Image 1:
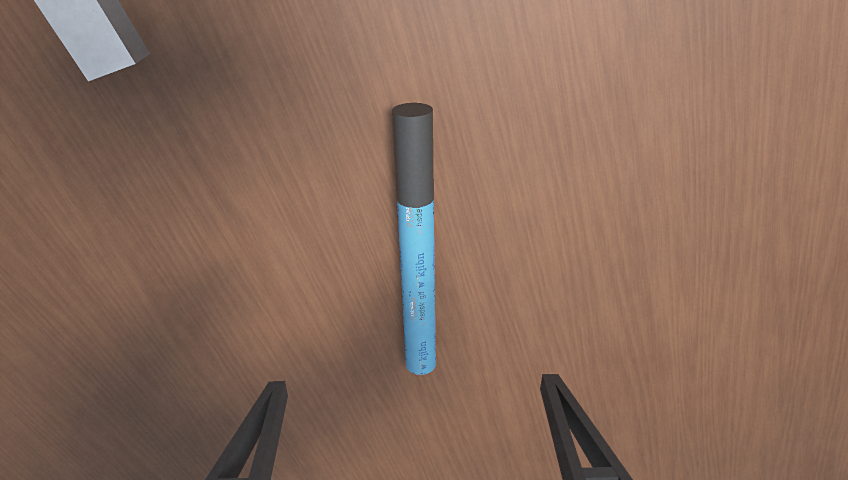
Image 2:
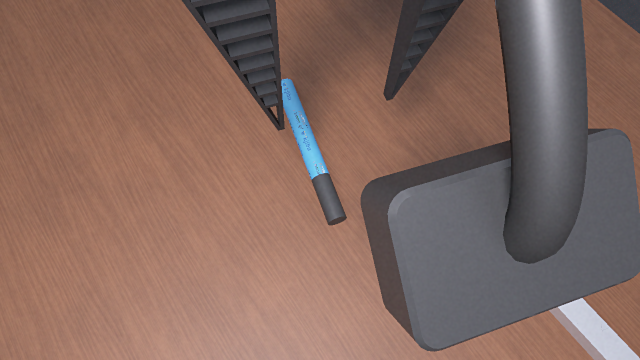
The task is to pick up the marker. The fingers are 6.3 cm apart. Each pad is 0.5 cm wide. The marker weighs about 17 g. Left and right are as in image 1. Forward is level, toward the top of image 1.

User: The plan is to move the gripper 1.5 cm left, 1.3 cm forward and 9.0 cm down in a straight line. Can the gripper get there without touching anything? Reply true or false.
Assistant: true
